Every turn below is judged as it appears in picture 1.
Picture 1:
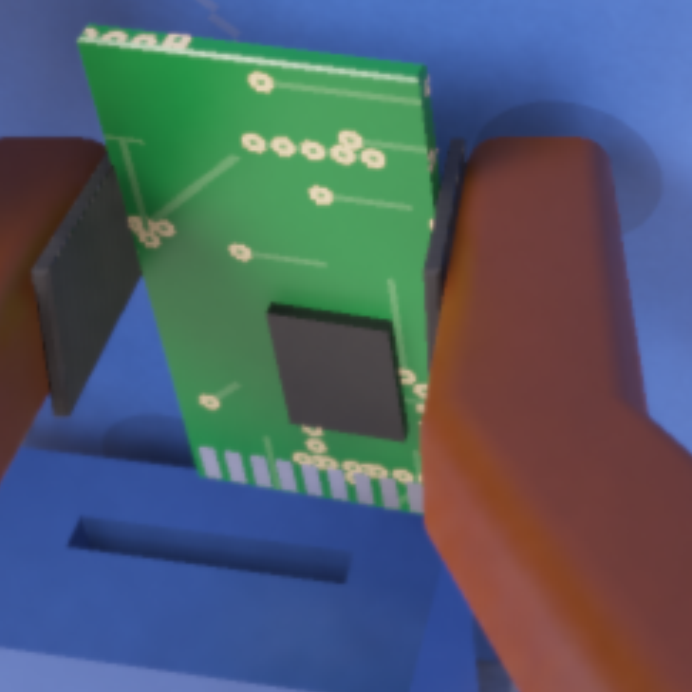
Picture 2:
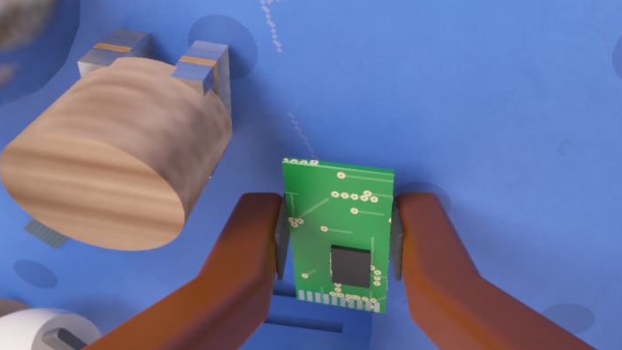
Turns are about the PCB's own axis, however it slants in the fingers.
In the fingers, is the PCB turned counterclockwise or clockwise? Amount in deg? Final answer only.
clockwise, 11 deg
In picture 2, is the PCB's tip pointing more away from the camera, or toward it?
away
